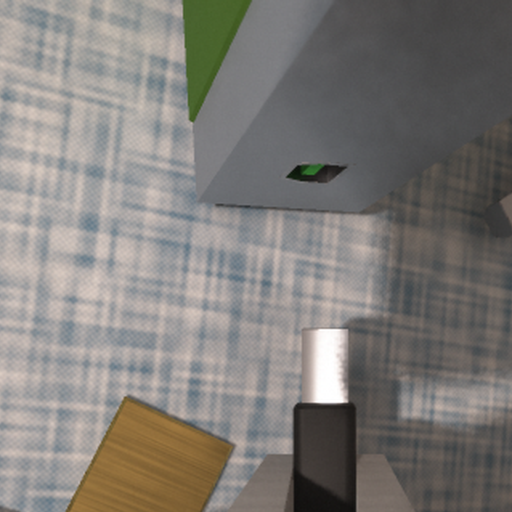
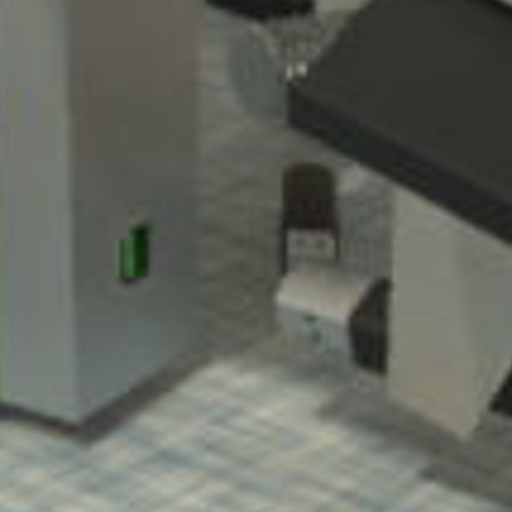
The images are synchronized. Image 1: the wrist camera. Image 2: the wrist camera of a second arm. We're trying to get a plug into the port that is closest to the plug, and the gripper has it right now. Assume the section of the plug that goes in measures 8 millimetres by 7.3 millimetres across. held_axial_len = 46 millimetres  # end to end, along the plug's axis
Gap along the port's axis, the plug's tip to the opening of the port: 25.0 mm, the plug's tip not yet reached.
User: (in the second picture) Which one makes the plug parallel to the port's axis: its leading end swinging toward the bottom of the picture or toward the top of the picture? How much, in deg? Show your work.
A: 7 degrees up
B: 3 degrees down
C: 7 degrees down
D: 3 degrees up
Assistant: Leading end at (290, 297)
10 mm back along its center line: (353, 317)
If it were straight, that would be at (355, 313)
The difference has a component of 4.4 px toward the bottom of the picture
At about 7.5 px/mm, that's 4.4 / 7.5 = 0.6 mm
Its tail end leans asin(0.6 / 10) = 3° that way, so its leading end points toward the top of the picture
Answer: B

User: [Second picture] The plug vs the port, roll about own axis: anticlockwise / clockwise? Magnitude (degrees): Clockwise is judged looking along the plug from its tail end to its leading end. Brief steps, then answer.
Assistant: Across its leading end, its midline runs from (276, 315) to (304, 279)
Matched to the port, that would run from (275, 306) to (304, 288)
So it's rolled about 24° anticlockwise
Answer: anticlockwise, 24 degrees

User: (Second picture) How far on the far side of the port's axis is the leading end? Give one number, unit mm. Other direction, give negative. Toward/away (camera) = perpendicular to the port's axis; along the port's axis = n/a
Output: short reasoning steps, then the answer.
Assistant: The second picture: leading end at (290, 297), port at (134, 256)
The first picture: leading end at (325, 329), port at (314, 173)
Let g be the gap along the axis, d the offset away from the second picture's camera, and s the offset downward in the second picture
s ≈ 0.5 mm
In the second picture it looks 21.8 mm out along the axis: 0.85 g + 0.52 d = 21.8
In the first picture it looks 0.3 mm across the axis (right is positive): 0.67 d - 0.74 s = 0.3
Solving: g = 25.0 mm, d = 1.0 mm
Answer: 1.0

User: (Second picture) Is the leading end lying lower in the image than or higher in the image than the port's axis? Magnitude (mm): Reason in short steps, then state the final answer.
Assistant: Leading end at (290, 297), port at (134, 256)
Gap along the axis ≈ 25.0 mm
Pushed straight in, it lands at (137, 260)
Its miss has a component of 3.8 px toward the bottom of the picture
Scale that way ≈ 7.08 px/mm
Offset = 3.8 / 7.08 = 0.5 mm
Answer: lower, 0.5 mm
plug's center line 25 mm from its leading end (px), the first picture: (325, 483)
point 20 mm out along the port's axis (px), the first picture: (321, 297)
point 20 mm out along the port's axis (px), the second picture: (256, 285)
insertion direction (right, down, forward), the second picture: [-0.86, -0.24, 0.44]
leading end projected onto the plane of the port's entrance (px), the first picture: (316, 175)
